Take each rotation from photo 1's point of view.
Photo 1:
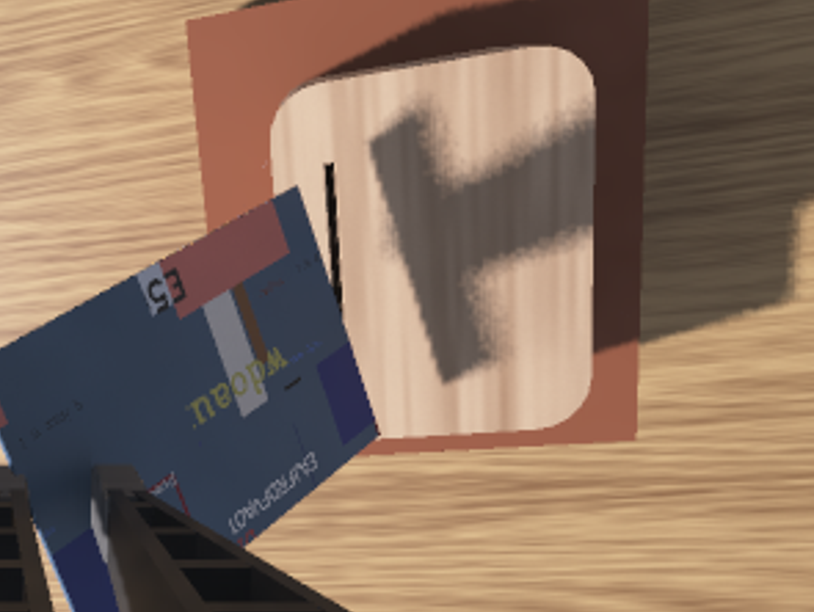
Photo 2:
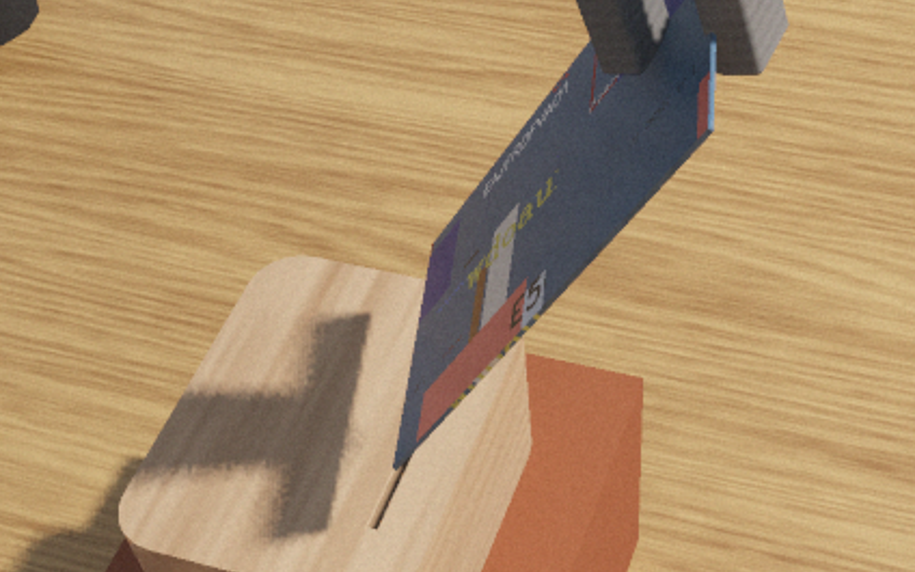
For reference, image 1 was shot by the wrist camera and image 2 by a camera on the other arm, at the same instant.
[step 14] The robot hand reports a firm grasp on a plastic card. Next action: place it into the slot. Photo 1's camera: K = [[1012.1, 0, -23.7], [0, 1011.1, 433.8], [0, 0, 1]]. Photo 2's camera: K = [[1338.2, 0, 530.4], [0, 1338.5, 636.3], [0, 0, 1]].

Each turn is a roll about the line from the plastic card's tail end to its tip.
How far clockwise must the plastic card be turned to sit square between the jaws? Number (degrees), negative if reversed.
35
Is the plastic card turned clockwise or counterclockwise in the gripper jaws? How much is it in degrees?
counterclockwise, 35°
